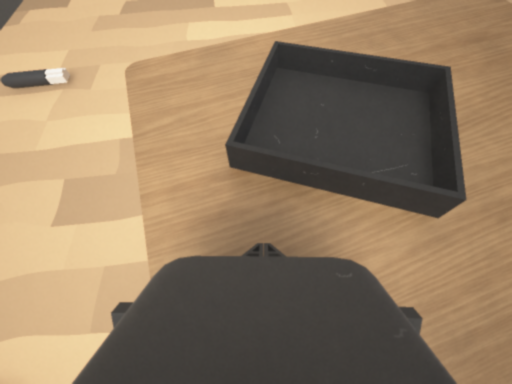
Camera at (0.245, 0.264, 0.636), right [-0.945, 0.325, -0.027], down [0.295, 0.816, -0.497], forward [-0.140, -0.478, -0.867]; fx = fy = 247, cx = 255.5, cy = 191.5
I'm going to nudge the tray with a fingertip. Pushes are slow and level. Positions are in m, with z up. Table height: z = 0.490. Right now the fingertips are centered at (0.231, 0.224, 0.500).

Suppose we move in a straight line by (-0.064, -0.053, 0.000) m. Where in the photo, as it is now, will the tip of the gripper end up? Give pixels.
(324, 147)

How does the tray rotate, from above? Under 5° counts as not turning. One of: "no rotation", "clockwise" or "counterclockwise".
no rotation
